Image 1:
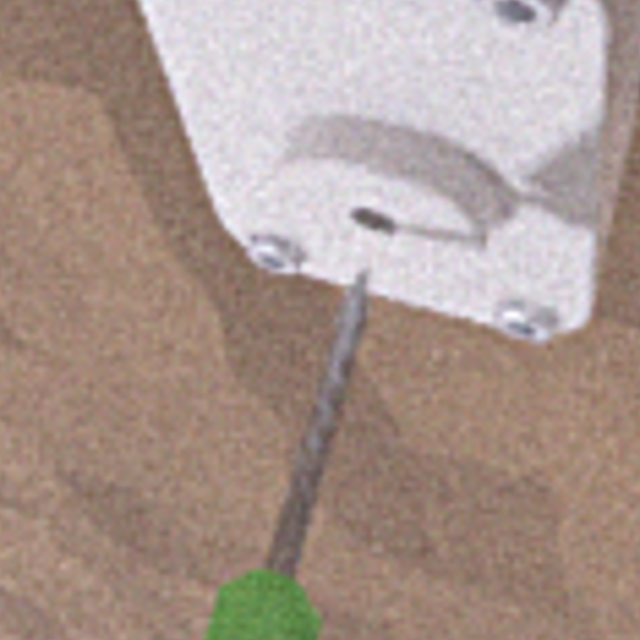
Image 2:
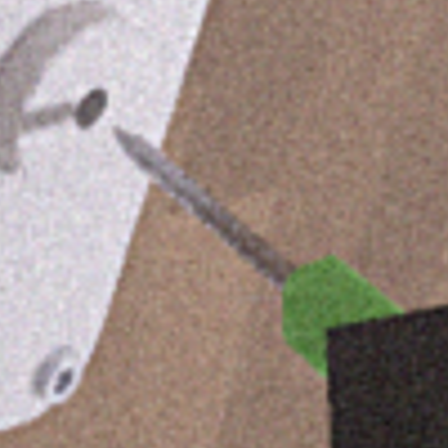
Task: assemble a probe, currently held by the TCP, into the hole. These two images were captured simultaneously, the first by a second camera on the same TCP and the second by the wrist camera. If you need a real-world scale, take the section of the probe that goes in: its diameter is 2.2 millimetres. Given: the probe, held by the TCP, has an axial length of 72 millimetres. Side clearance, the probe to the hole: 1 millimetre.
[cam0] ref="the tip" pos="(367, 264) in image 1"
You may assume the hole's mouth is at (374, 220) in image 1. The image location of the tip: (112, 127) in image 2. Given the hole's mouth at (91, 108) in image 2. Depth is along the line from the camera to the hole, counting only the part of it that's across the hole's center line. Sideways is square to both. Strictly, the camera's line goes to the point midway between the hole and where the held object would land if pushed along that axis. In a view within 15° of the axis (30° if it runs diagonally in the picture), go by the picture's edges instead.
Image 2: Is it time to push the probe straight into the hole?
Yes. It's lined up and straight, so push it straight in.

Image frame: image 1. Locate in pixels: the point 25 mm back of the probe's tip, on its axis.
(272, 598)

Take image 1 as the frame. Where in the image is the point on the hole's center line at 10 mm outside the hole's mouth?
(337, 340)

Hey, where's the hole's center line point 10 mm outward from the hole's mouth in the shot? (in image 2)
(160, 167)

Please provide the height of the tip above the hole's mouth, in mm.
3.6 mm

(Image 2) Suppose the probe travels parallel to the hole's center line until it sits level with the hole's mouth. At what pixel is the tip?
(88, 107)

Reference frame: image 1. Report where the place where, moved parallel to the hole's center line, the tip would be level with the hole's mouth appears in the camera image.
(380, 223)

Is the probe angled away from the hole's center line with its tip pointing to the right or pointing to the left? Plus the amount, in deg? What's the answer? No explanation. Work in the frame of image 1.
left, 1°
